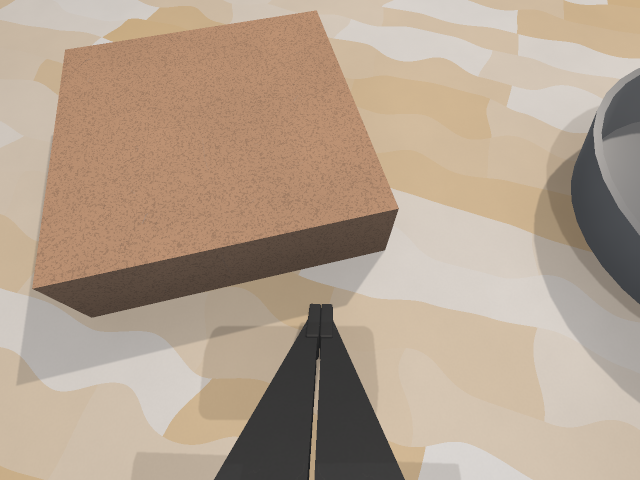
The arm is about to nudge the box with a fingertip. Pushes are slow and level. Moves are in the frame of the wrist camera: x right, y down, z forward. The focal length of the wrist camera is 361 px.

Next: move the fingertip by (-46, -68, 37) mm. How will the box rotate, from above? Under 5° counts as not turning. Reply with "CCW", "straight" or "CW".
straight

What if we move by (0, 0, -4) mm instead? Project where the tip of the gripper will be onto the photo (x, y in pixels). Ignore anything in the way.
(321, 316)
